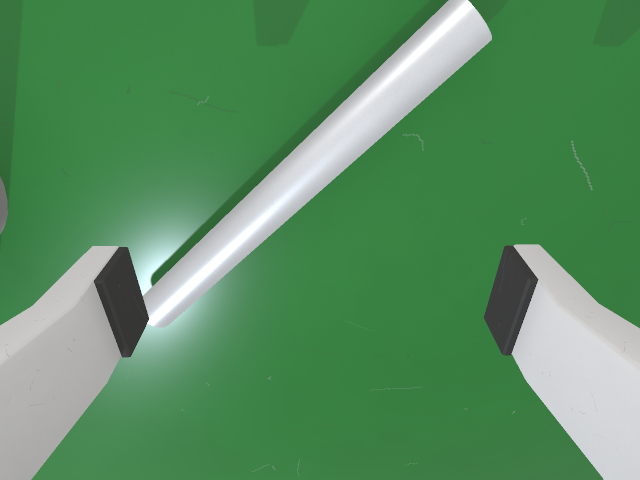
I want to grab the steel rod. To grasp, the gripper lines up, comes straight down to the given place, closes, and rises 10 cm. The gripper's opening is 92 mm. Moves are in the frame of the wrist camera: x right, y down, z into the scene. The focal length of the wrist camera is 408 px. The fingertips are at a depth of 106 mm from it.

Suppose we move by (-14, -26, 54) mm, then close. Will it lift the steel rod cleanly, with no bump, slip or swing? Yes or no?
Yes

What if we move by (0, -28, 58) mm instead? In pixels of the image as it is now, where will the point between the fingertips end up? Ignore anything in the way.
(318, 198)

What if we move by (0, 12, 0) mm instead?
(316, 328)

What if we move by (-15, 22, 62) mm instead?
(282, 320)

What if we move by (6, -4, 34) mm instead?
(335, 260)

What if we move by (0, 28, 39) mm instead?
(317, 350)

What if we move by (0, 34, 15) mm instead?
(317, 392)

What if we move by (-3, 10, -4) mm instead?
(305, 326)
